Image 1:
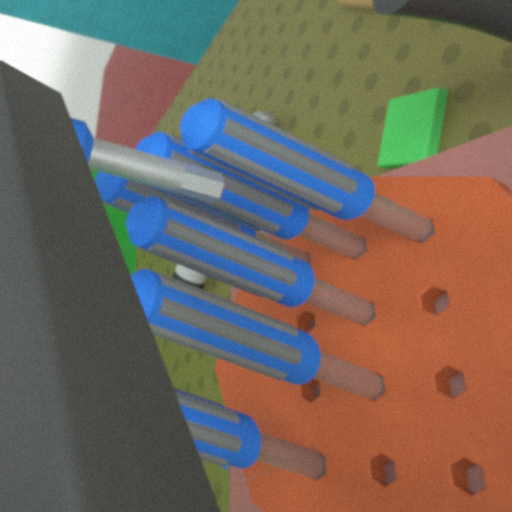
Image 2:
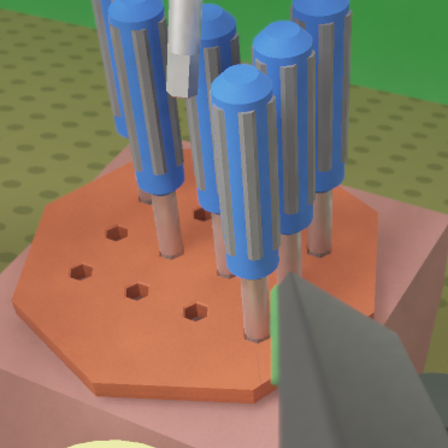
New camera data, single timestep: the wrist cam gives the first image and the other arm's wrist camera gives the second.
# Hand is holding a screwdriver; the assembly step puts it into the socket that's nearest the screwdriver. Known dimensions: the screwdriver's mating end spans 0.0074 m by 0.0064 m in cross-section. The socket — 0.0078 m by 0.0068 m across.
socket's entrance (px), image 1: [433, 299]
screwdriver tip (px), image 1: [218, 188]
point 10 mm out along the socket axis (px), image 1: [406, 287]
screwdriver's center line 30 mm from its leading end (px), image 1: [98, 155]
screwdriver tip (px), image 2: [181, 94]
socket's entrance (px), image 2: [195, 311]
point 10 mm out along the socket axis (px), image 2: [192, 285]
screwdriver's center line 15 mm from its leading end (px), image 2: [184, 27]
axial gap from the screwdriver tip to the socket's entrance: 0.0719 m
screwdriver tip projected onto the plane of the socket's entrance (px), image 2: [208, 315]
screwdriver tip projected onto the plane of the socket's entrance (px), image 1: [430, 284]
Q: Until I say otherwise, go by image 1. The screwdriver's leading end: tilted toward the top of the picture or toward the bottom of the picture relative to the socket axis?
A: up
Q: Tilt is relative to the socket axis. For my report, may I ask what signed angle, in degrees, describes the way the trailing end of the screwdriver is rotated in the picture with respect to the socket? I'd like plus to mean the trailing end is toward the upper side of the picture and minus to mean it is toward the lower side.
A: -9°
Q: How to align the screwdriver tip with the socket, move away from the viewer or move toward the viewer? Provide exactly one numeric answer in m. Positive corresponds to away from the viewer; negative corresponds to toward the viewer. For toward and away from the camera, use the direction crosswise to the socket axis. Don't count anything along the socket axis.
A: -0.0024
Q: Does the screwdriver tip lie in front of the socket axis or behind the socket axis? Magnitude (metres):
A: behind, 0.0024 m
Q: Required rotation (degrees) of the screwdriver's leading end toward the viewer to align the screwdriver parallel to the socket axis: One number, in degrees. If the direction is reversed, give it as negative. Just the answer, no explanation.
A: -13
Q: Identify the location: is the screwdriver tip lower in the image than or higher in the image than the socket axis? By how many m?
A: higher, 0.0035 m
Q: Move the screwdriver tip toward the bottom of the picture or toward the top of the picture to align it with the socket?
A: down
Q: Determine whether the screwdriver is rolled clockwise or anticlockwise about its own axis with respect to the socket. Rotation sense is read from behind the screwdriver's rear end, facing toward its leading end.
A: anticlockwise
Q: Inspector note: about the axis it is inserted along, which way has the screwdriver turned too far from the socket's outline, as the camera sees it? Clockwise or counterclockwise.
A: counterclockwise
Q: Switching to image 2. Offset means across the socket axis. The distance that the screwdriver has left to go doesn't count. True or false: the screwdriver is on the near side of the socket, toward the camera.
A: True
